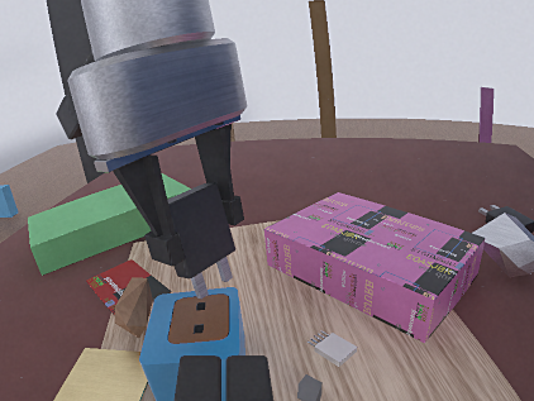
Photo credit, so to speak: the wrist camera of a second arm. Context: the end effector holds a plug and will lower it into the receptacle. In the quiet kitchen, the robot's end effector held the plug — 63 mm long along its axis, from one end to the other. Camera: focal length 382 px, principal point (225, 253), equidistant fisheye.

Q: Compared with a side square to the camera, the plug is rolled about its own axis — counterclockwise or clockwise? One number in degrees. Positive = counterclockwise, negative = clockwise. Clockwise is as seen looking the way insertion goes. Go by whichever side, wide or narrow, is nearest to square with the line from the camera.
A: 36
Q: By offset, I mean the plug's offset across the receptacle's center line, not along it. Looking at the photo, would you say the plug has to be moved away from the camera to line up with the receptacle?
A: No
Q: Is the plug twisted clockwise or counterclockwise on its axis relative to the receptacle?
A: Clockwise
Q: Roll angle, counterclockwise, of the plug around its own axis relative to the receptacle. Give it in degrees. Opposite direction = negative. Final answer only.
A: -43
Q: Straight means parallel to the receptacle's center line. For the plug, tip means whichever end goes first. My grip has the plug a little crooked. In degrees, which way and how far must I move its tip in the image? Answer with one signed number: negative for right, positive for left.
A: 6°
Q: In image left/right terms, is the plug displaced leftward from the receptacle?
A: No
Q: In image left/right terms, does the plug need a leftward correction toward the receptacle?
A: Yes
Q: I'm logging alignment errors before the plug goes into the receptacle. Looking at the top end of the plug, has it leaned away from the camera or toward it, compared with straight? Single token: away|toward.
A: away
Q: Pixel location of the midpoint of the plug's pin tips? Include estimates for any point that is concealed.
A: (215, 288)
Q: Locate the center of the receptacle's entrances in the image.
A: (199, 317)
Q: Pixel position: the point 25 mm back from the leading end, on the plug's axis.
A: (204, 252)
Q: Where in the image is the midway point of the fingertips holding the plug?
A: (200, 238)
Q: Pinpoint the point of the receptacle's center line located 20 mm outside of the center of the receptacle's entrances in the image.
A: (193, 290)
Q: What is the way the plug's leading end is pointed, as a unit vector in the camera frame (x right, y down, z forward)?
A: [0.27, 0.90, 0.34]
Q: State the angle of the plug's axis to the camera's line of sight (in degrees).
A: 66
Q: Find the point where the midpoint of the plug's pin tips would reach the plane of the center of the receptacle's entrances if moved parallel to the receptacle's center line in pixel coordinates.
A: (218, 300)
